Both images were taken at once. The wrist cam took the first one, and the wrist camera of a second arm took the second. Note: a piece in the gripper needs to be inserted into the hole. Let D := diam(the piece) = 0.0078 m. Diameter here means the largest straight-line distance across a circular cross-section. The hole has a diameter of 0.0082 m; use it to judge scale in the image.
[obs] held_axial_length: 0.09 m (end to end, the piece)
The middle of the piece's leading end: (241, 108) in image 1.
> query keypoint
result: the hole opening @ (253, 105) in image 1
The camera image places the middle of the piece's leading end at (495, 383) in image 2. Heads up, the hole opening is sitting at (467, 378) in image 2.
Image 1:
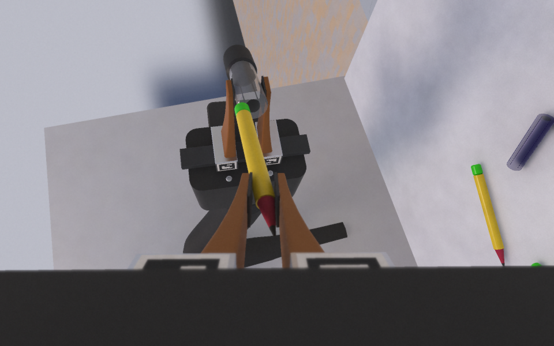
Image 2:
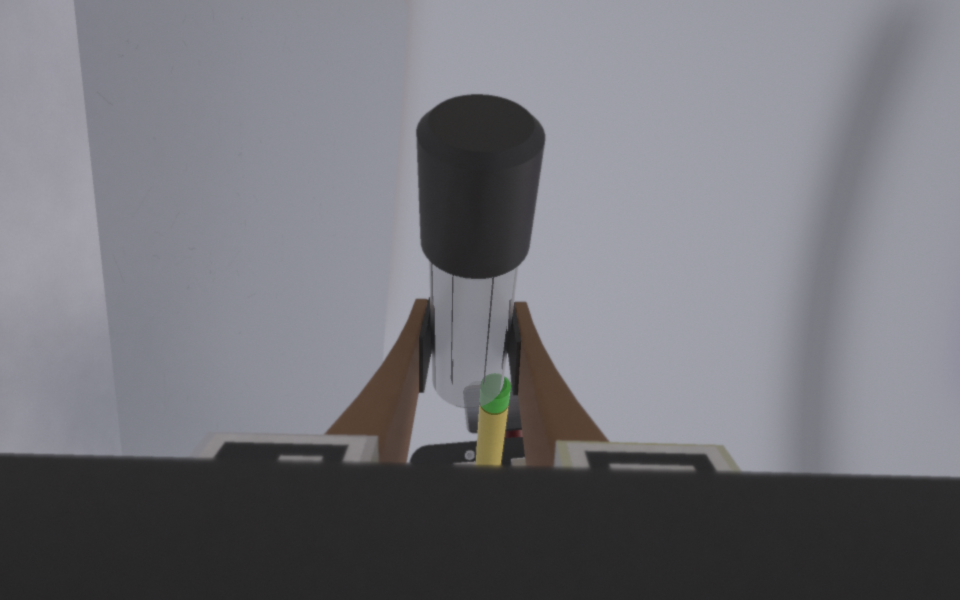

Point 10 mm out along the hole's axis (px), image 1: (256, 115)
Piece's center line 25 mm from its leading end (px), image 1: (248, 133)
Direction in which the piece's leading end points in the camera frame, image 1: [-0.20, -0.62, 0.76]
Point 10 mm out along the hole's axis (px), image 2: (466, 400)
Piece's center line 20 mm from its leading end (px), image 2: (492, 422)
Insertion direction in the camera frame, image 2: [0.05, -0.67, -0.74]
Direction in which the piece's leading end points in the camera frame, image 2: [0.03, -0.65, -0.76]
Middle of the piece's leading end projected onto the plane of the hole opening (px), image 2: (497, 365)
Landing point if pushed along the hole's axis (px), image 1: (239, 101)
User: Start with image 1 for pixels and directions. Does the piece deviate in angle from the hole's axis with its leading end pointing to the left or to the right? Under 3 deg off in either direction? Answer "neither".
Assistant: neither
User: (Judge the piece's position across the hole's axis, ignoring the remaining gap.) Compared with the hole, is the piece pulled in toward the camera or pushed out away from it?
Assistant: Pulled in
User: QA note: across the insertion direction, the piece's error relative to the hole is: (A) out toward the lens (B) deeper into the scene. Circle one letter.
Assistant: A
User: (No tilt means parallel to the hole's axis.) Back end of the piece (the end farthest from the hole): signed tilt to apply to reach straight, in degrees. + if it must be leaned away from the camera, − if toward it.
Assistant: 2°
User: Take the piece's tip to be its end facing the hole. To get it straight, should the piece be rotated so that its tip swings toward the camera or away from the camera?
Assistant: Toward the camera
